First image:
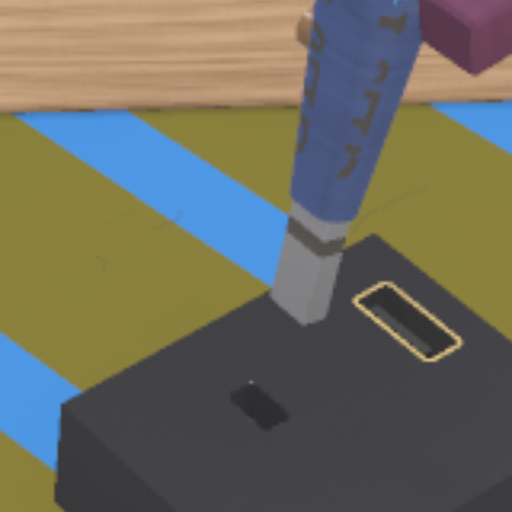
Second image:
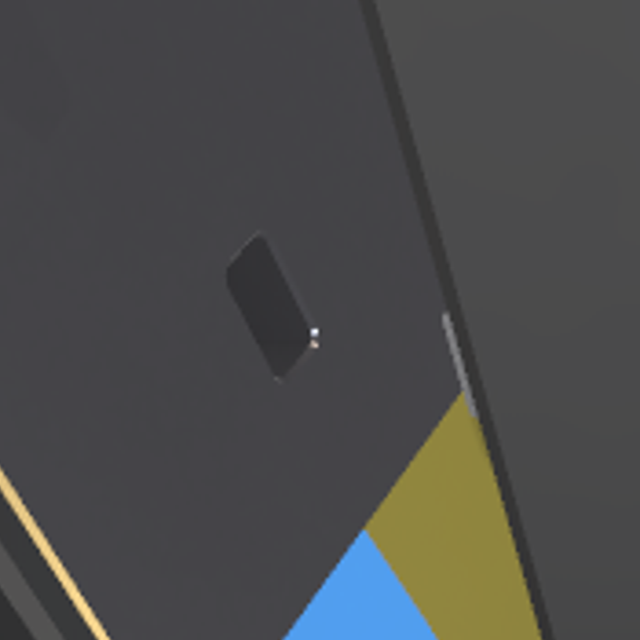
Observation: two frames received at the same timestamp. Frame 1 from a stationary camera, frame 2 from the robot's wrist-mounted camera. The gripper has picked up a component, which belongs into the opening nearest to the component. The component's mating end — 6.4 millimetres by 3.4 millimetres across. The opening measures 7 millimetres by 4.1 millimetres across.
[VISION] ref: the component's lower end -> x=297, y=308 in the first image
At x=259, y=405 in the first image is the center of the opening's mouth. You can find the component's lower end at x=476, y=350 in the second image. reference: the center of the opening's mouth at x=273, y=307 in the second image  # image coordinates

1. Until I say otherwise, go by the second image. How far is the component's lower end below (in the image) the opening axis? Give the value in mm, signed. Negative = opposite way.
2.0
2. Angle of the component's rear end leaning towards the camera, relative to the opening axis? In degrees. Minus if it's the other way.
6
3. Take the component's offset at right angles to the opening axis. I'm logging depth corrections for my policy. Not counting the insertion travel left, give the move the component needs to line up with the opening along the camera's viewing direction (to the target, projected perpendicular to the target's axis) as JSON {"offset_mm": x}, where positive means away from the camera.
{"offset_mm": 2.8}
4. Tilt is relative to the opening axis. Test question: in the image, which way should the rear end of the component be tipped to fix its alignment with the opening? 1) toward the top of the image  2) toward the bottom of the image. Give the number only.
1
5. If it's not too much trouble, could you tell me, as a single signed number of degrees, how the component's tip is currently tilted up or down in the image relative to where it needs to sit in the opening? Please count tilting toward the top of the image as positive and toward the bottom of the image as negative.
+10°
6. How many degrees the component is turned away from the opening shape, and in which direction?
5° clockwise
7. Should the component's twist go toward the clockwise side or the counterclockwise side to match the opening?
counterclockwise
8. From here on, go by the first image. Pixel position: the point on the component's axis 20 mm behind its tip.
x=335, y=153
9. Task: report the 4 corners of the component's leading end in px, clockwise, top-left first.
x=268, y=296, x=291, y=290, x=326, y=319, x=303, y=326
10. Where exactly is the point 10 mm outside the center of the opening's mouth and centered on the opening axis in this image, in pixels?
x=269, y=344
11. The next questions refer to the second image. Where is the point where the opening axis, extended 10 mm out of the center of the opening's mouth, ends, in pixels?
x=441, y=310
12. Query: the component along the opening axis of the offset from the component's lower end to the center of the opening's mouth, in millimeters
13.8
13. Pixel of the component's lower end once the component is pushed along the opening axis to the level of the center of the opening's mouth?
x=239, y=344
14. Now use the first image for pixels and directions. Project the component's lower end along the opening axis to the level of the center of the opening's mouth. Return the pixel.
x=282, y=393
